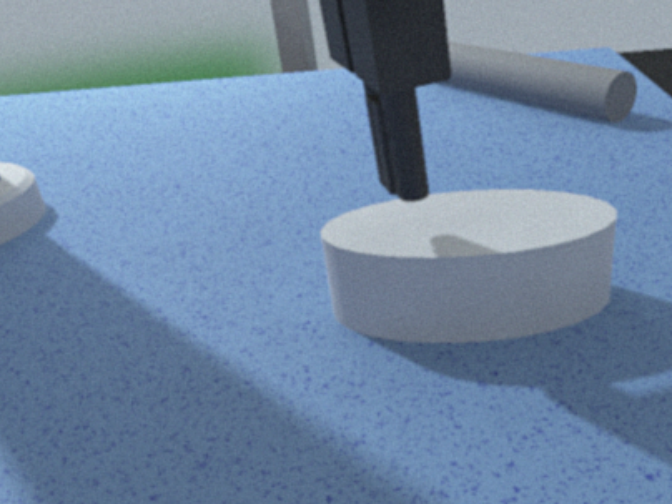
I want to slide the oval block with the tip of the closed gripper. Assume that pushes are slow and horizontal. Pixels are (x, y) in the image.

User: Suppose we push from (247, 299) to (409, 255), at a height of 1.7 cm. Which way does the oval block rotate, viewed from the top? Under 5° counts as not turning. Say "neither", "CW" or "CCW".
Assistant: CW
